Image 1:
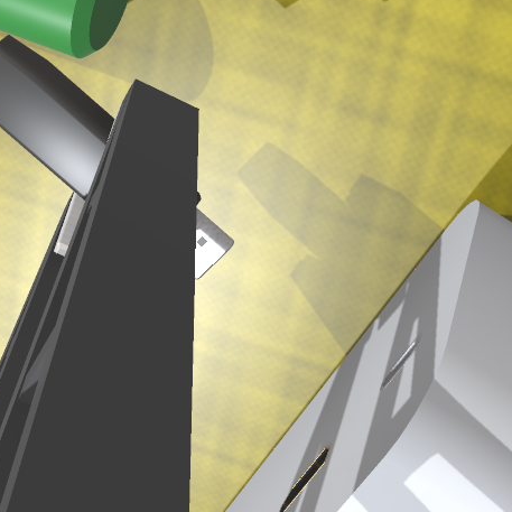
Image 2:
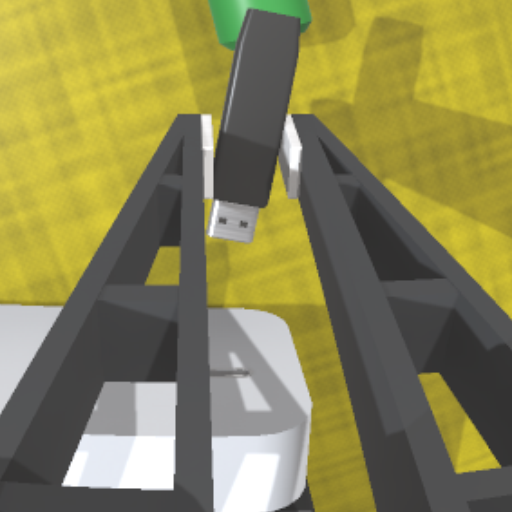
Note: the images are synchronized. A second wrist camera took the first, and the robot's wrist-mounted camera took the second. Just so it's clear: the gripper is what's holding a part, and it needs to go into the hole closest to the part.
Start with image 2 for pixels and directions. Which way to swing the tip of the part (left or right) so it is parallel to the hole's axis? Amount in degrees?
right, 11 degrees

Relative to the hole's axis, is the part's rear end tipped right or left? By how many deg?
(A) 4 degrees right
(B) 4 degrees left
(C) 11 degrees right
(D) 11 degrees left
C

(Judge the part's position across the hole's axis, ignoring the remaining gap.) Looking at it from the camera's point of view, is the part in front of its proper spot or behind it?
front

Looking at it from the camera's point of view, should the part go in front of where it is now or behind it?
behind
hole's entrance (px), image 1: (400, 363)
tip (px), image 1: (215, 261)
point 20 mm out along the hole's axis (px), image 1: (273, 282)
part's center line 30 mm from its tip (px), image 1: (42, 110)
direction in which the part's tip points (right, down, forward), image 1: [0.74, 0.66, 0.08]
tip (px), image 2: (229, 238)
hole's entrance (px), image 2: (226, 373)
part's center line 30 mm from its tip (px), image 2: (263, 69)
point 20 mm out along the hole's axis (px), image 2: (228, 276)
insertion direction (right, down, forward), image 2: [0.00, 0.99, 0.14]
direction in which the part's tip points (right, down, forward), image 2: [-0.18, 0.97, 0.14]
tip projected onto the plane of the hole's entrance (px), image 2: (226, 380)
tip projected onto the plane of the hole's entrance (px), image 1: (395, 377)

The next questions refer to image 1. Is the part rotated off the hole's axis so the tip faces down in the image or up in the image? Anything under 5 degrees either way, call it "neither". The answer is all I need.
down

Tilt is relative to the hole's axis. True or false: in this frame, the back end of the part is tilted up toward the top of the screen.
True

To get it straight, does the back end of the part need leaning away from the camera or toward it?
Away from the camera

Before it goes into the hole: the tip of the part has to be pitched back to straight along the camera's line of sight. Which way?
Toward the lens

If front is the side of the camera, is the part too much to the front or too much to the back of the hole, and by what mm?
Too much to the front, 2 mm.

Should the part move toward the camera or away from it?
away
